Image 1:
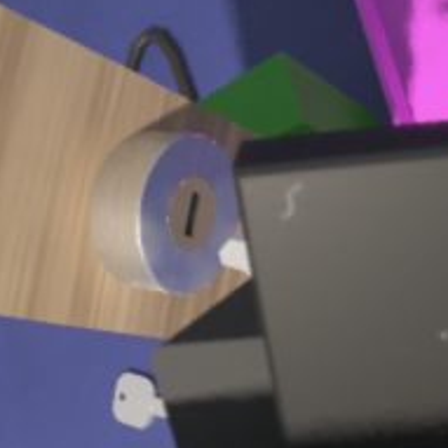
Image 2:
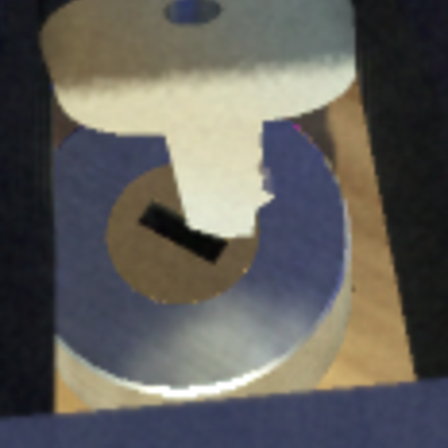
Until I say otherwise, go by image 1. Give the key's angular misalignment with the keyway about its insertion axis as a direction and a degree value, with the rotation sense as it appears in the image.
anticlockwise 37 deg

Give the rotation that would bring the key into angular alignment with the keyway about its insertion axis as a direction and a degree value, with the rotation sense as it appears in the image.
clockwise 37 deg

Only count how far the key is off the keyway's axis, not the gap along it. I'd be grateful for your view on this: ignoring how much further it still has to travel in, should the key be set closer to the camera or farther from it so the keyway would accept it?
farther

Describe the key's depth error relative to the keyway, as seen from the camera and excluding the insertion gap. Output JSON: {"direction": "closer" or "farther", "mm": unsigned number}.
{"direction": "closer", "mm": 1.1}

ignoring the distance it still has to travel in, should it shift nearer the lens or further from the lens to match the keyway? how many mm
further from the lens, 1.1 mm

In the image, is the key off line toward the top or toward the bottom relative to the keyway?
Toward the bottom
